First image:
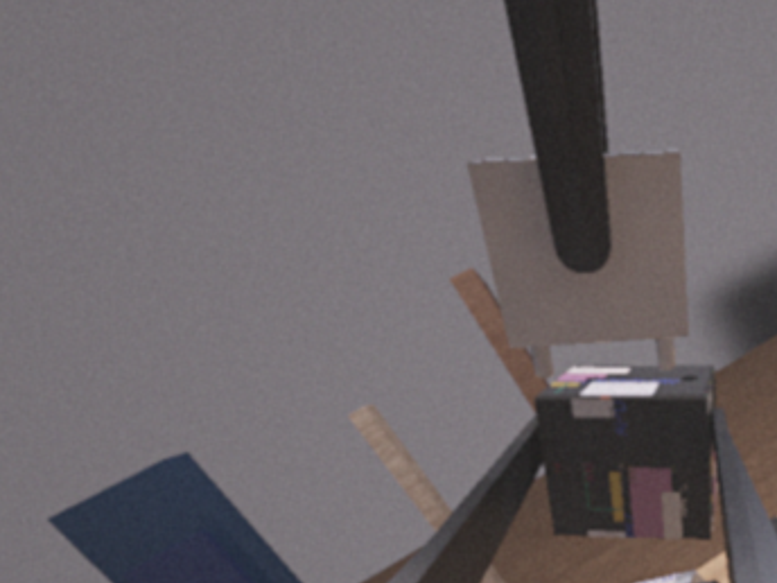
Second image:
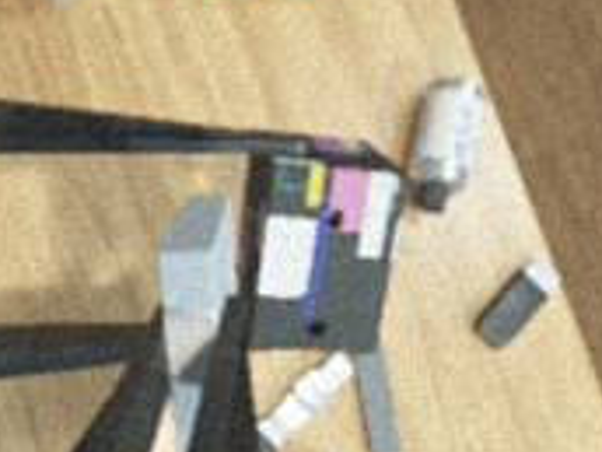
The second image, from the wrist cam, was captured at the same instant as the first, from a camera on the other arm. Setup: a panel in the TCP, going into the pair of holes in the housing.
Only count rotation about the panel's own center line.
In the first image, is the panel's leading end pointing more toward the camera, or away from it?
away
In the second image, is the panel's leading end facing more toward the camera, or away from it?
away
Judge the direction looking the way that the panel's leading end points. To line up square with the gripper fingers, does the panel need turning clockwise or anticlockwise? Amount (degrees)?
0°
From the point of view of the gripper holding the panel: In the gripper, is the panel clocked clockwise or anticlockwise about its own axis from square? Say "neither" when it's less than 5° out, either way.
neither
